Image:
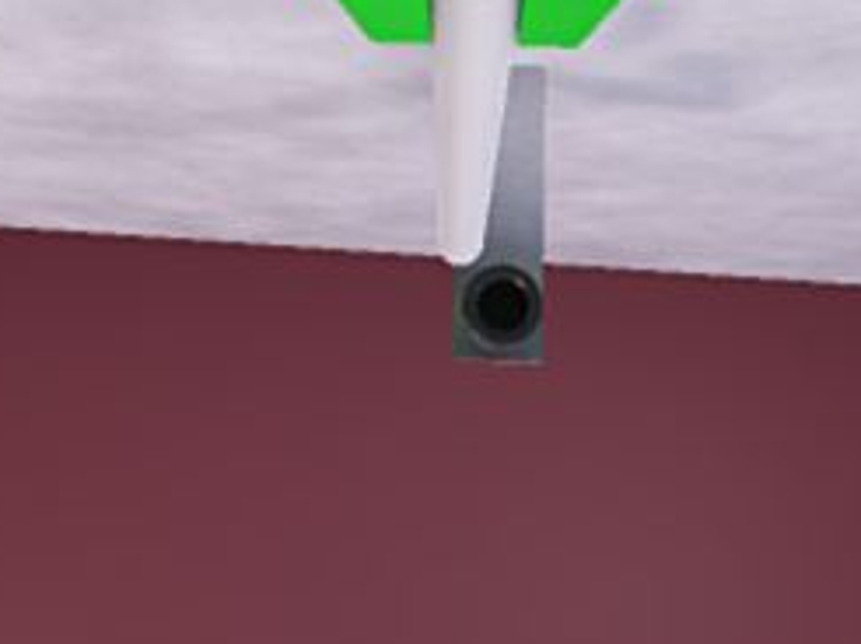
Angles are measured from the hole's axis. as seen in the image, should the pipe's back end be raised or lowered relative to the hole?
it should be lowered.

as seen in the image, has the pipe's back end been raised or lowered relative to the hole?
it's been raised.

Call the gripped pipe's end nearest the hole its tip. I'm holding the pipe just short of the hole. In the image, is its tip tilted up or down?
Down

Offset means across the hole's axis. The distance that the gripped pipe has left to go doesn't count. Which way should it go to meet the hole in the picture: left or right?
Right

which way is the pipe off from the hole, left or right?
left

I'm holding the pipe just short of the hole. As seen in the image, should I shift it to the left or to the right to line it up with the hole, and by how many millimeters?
To the right, 9.3 mm

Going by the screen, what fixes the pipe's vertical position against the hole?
Bring it lower
